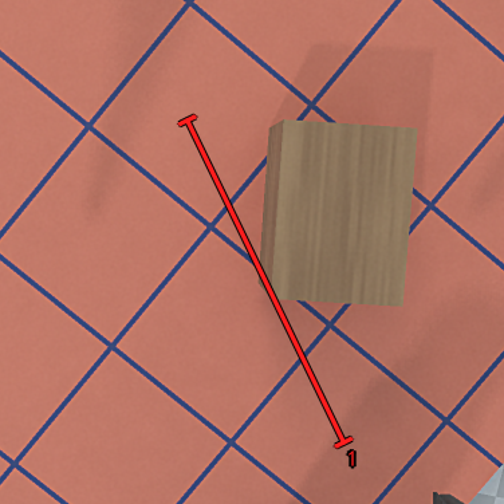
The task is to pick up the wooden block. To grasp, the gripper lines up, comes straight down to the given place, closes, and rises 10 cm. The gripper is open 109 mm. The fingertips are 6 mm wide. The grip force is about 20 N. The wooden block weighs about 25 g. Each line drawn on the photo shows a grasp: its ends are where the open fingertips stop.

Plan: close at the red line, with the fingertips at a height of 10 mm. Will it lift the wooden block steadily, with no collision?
No
